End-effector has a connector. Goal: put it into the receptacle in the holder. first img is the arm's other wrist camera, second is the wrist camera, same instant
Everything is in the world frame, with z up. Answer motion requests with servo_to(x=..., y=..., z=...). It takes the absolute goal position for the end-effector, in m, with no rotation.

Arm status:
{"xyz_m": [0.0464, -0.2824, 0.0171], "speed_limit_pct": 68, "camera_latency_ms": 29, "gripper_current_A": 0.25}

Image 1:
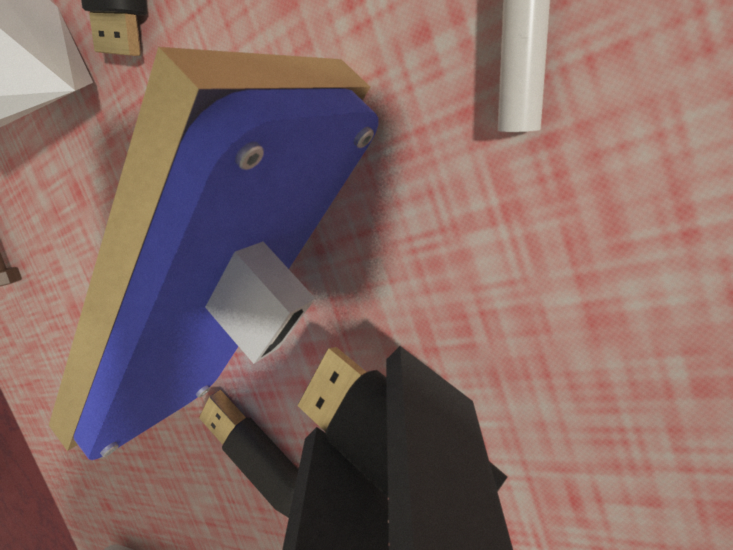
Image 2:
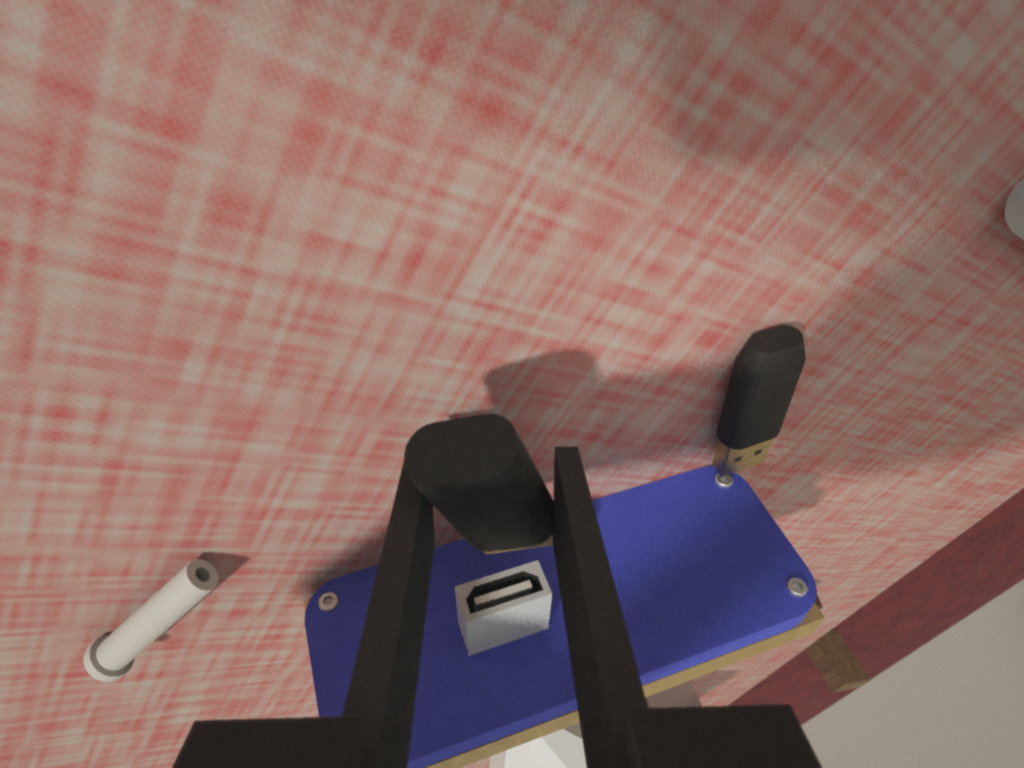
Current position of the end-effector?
[0.0464, -0.2824, 0.0171]
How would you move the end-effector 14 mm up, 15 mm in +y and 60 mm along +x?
servo_to(x=0.1064, y=-0.2674, z=0.0311)
